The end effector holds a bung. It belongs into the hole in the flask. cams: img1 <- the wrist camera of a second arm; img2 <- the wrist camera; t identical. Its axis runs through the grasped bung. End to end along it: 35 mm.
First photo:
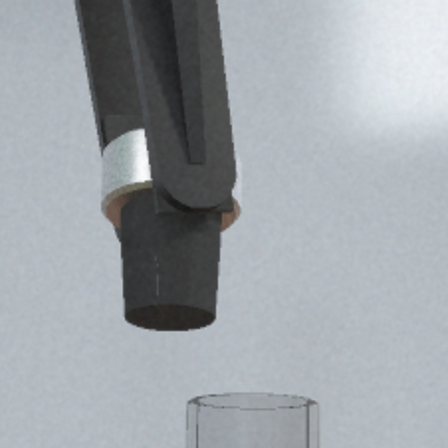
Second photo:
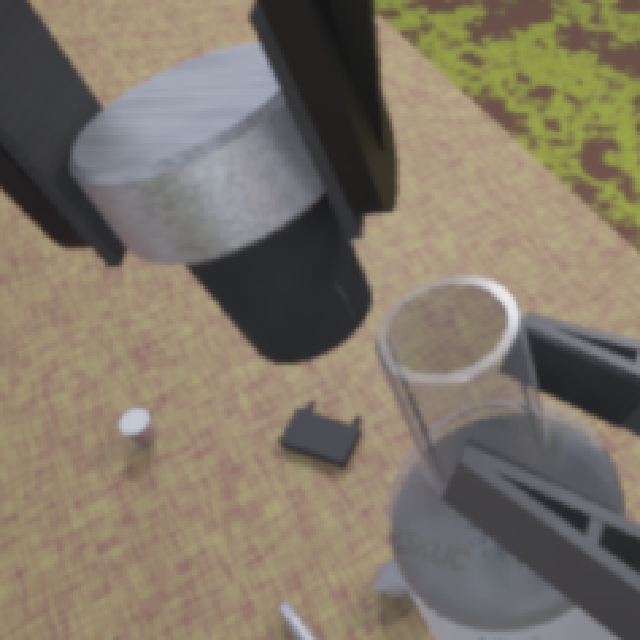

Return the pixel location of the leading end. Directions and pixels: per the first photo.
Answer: [170, 318]
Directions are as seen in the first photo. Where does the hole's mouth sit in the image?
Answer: [253, 401]
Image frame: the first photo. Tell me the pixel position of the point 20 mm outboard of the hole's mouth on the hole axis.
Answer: [254, 295]
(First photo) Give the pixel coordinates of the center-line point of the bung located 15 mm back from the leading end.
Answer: [170, 247]
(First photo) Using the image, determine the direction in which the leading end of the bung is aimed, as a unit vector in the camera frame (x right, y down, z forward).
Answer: [0.01, 0.97, -0.23]
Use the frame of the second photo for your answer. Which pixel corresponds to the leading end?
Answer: [312, 315]
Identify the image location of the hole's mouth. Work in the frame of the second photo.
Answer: [446, 326]
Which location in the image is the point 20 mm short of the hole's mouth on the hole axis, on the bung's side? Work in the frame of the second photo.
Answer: [416, 232]
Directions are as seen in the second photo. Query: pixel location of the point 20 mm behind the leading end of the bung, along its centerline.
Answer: [246, 203]
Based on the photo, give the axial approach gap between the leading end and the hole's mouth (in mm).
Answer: 18 mm
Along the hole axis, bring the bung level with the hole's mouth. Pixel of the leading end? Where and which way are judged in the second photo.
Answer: [350, 394]
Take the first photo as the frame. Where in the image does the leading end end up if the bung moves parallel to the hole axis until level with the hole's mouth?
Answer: [167, 406]
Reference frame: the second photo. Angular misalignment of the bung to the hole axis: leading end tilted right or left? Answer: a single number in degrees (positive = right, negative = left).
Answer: 4
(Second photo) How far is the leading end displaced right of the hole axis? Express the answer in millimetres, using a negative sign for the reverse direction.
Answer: -18
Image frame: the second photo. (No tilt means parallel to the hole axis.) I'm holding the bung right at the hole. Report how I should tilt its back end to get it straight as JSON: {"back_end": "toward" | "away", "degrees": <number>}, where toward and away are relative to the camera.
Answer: {"back_end": "toward", "degrees": 2}
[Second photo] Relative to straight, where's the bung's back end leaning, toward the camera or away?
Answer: It's leaning away from the camera.
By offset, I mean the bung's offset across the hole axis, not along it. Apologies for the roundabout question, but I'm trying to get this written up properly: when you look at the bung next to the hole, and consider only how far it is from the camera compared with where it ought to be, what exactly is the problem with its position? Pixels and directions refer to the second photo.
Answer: It's too close to the camera
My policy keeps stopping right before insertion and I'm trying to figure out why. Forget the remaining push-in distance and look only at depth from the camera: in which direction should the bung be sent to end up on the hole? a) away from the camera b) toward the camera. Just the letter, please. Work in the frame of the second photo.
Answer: a
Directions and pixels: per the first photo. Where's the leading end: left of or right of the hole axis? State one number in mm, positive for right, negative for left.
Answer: -16
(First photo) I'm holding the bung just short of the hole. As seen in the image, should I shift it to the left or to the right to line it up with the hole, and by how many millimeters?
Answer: To the right, 16 mm
